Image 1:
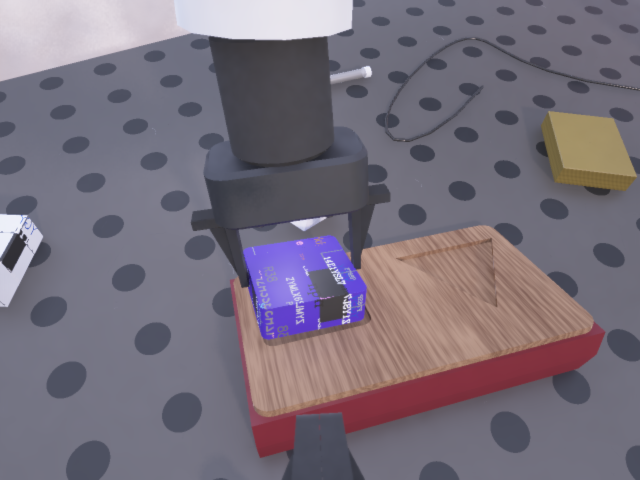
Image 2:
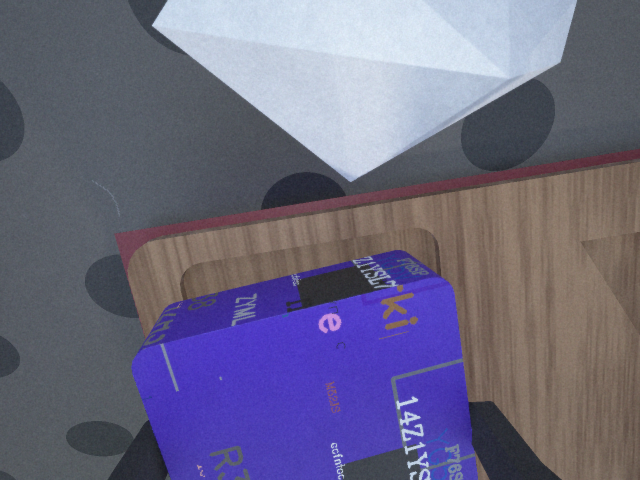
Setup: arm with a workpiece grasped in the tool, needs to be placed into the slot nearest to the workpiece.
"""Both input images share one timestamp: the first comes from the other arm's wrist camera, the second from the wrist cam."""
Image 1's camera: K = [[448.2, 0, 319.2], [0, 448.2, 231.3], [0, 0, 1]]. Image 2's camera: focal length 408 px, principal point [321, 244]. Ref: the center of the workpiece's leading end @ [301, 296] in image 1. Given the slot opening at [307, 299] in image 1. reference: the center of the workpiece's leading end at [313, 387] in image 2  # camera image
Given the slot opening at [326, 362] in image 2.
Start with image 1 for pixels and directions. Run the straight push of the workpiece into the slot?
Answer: No. Swing the workpiece's back end 4.6° to the left, pivoting on its leading end. Turn it 2.7° clockwise, as seen from its back end. Move the workpiece 3.4 mm to the right and 3.5 mm away from the viewer. Then guide it straight in.
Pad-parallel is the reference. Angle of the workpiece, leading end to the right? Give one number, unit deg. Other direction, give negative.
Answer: -6.1
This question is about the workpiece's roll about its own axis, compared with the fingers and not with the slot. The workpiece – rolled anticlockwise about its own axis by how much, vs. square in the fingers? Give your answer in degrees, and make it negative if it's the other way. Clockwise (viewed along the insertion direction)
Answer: 9.1
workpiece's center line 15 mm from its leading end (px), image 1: [301, 276]
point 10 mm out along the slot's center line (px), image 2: [329, 385]
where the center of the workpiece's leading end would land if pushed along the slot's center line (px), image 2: [312, 374]
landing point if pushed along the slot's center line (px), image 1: [302, 303]
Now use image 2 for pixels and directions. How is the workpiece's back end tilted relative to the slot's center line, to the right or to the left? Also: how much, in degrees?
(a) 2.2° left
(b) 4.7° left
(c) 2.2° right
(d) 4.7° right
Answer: d
